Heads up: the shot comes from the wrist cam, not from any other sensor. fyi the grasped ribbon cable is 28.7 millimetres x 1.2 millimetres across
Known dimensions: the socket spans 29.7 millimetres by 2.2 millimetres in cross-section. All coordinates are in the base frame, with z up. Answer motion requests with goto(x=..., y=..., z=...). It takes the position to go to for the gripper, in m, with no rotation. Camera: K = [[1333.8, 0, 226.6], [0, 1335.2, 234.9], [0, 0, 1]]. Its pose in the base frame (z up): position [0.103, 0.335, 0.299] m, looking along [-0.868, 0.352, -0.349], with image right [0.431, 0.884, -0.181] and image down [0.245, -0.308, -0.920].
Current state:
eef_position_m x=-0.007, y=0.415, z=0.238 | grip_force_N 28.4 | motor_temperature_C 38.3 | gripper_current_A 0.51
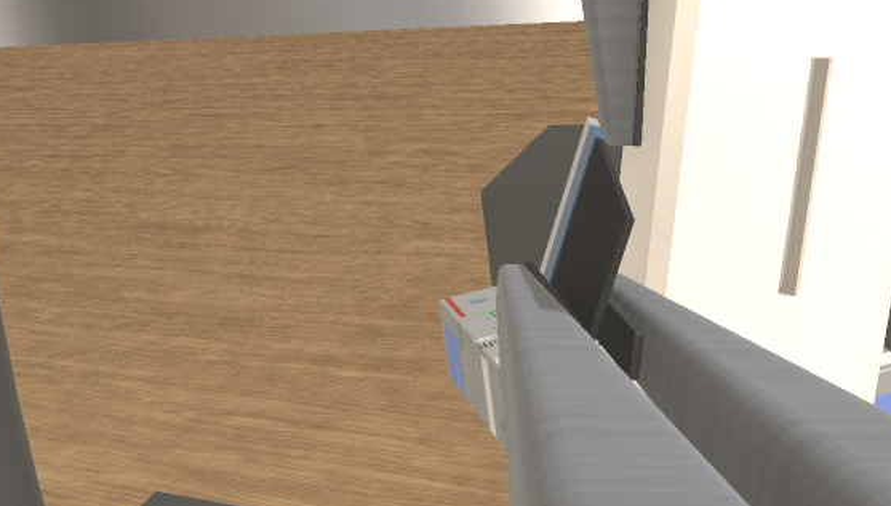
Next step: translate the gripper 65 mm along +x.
goto(x=0.058, y=0.415, z=0.238)

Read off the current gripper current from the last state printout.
0.51 A

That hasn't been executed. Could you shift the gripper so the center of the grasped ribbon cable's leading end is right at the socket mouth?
goto(x=0.005, y=0.443, z=0.238)
